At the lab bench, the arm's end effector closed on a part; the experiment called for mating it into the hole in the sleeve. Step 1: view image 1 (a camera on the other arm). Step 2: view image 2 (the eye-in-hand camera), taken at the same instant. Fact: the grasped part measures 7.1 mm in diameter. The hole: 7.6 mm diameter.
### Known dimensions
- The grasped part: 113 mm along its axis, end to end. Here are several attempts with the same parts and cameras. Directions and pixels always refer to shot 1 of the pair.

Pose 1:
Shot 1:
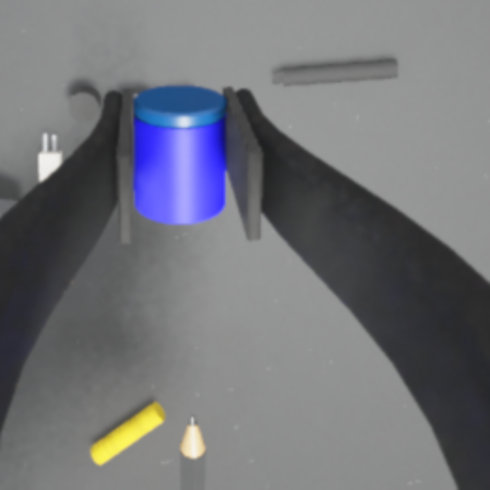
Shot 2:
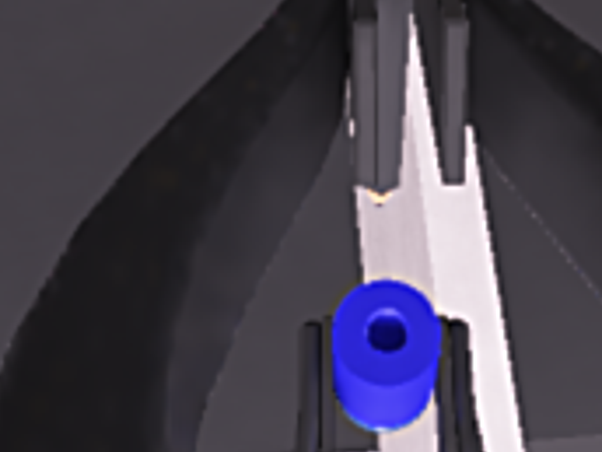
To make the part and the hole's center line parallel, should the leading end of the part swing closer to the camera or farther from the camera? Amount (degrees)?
0°
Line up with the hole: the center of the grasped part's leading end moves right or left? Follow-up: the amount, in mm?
left, 3.1 mm
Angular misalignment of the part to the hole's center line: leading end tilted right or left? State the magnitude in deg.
0°
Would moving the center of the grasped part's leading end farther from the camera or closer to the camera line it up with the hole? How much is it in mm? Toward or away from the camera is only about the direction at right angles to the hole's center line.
farther, 2.7 mm

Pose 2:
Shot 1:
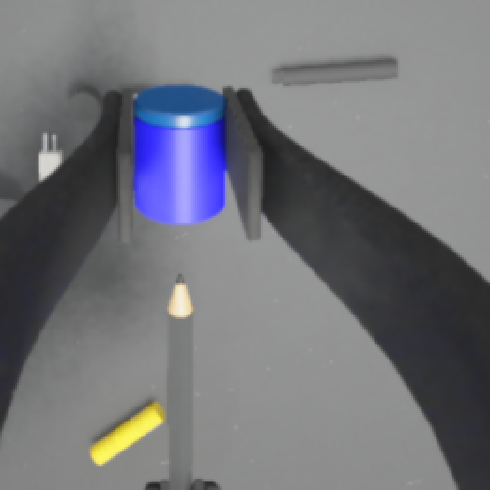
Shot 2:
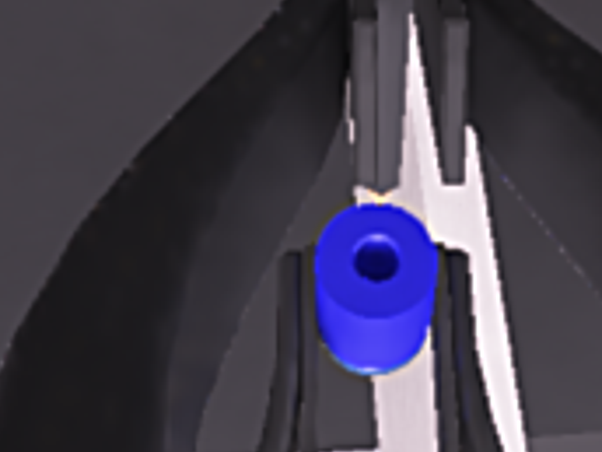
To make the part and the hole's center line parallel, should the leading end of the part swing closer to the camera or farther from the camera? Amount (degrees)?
0°
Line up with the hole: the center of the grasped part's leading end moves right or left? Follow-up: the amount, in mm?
0.0 mm
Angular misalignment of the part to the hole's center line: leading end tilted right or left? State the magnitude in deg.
0°
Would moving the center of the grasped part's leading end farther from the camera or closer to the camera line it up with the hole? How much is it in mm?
0.0 mm
